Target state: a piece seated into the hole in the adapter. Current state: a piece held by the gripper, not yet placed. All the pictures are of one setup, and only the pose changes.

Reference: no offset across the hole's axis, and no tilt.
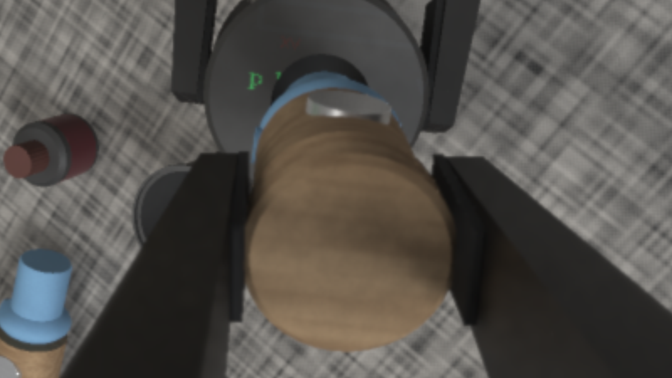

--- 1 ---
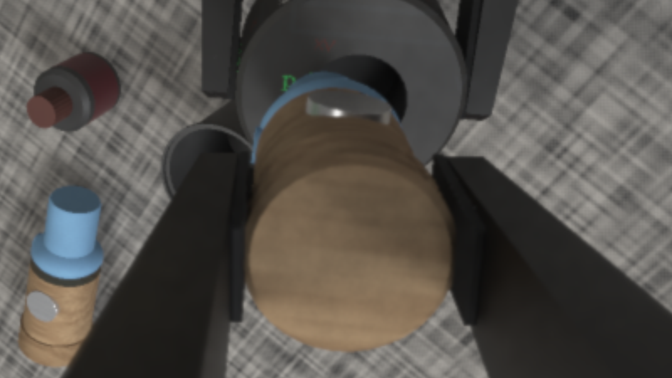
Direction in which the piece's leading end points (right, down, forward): [0.02, -0.35, 0.94]

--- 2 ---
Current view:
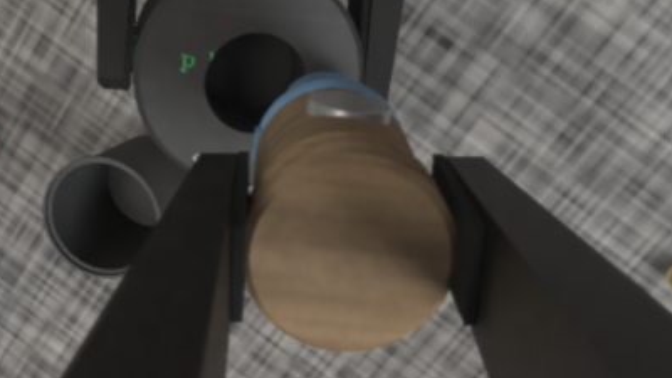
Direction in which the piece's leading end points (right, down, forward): [0.02, -0.35, 0.94]

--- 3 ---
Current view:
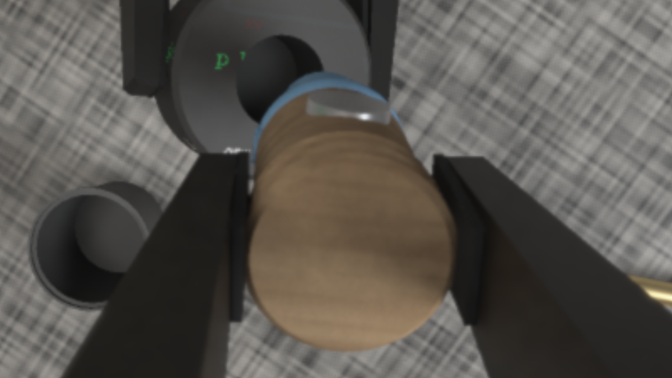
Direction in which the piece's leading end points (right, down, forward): [0.02, -0.35, 0.94]

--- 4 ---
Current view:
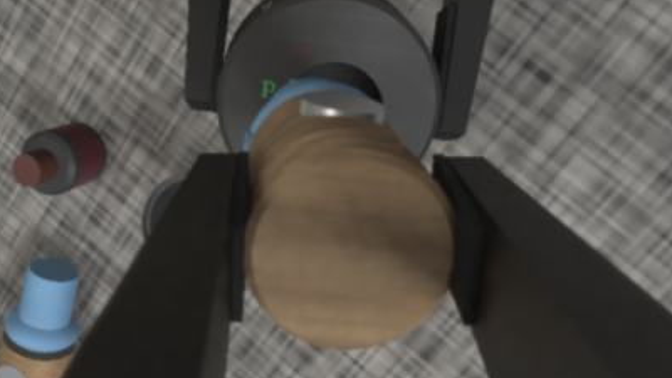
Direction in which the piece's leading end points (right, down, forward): [-0.03, -0.32, 0.95]

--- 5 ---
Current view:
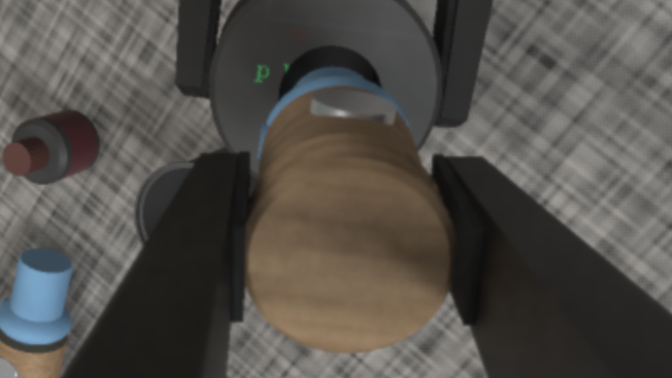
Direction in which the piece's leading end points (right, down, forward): [0.05, -0.37, 0.93]

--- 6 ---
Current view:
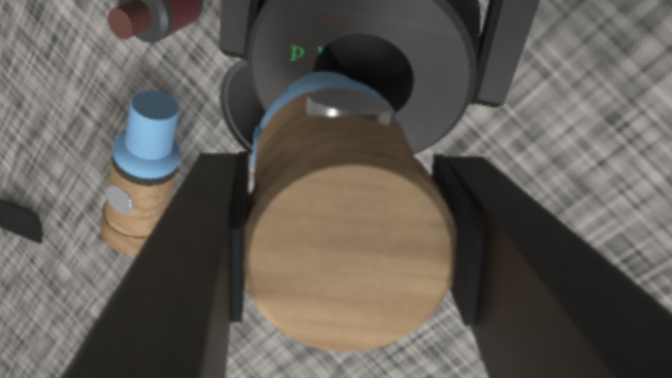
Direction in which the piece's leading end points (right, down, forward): [0.02, -0.35, 0.94]

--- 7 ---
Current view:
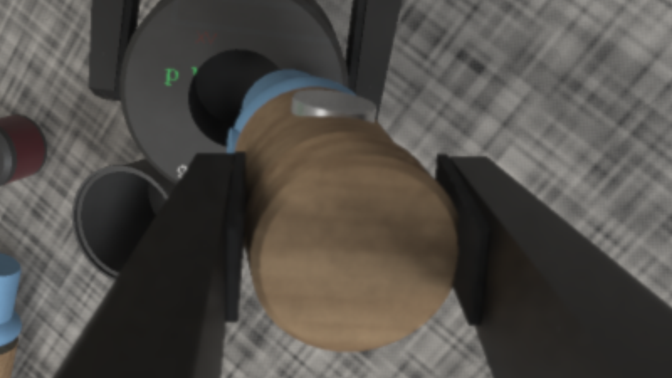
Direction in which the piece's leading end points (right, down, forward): [-0.11, -0.35, 0.93]
